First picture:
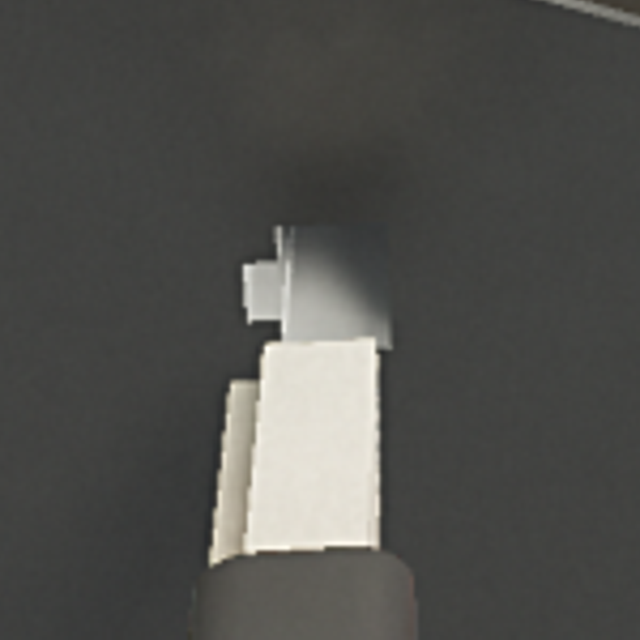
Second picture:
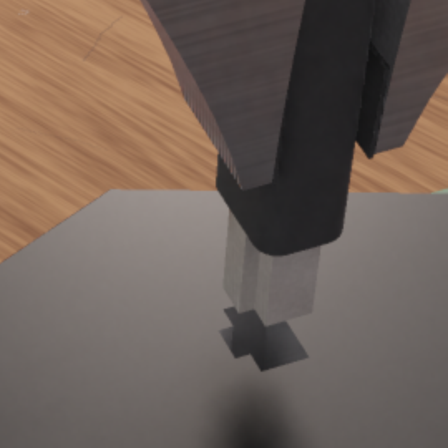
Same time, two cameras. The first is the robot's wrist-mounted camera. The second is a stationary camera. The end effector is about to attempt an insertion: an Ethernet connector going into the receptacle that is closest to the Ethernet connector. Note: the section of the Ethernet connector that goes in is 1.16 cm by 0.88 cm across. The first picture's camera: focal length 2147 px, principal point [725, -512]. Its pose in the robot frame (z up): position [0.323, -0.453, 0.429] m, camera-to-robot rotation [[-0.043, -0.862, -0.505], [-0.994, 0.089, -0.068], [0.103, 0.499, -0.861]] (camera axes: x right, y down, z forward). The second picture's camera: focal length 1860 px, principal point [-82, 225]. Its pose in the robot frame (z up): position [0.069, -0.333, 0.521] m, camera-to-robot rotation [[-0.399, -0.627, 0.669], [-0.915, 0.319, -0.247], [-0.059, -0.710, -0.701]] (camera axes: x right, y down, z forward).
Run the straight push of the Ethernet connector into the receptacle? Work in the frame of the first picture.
Yes. It's lined up and straight, so push it straight in.
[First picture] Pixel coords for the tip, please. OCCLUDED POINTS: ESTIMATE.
[324, 401]
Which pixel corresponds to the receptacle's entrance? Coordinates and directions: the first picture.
[334, 288]
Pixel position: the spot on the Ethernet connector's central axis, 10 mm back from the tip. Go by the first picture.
[314, 551]
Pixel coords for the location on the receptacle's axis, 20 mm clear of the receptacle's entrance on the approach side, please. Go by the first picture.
[316, 576]
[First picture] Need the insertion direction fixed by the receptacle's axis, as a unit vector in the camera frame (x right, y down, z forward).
[-0.10, -0.50, 0.86]
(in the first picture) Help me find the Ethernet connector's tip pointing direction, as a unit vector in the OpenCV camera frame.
[-0.10, -0.50, 0.86]
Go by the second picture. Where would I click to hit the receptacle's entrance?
[265, 333]
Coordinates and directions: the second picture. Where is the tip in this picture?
[269, 290]
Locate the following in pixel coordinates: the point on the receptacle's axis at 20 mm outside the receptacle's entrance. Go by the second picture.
[277, 227]
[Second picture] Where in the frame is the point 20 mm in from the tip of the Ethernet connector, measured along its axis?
[280, 179]
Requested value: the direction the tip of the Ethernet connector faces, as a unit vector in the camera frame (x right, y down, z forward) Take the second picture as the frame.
[0.06, 0.71, 0.70]
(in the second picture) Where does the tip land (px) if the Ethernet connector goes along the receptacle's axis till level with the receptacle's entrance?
[264, 333]
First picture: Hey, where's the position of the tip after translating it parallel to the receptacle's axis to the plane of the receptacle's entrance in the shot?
[331, 289]
